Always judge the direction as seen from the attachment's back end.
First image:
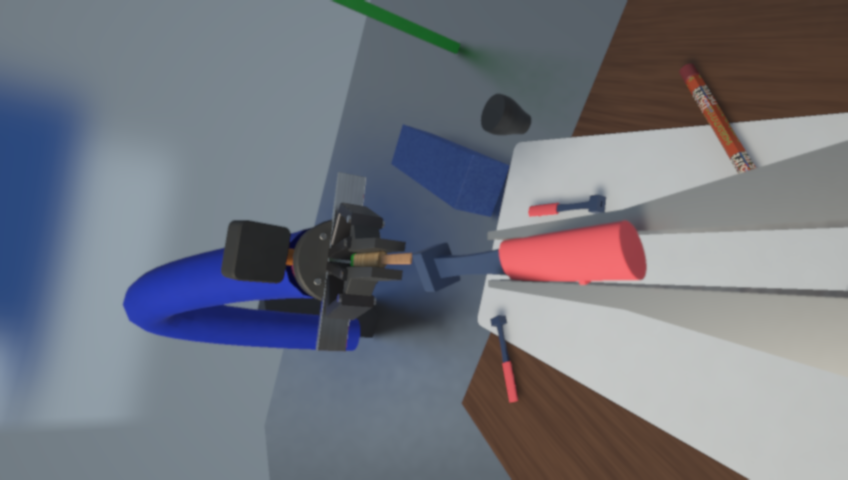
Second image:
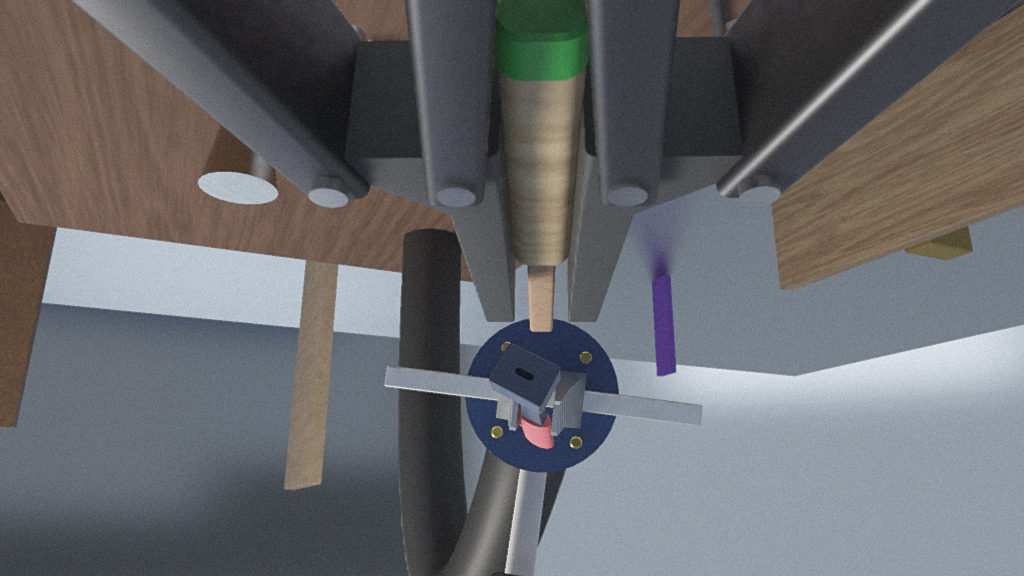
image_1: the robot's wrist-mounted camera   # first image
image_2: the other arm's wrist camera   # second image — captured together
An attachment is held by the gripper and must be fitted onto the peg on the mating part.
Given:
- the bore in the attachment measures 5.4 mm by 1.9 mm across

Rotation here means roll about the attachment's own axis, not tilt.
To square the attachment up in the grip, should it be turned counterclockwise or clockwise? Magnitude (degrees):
Clockwise, 21 degrees
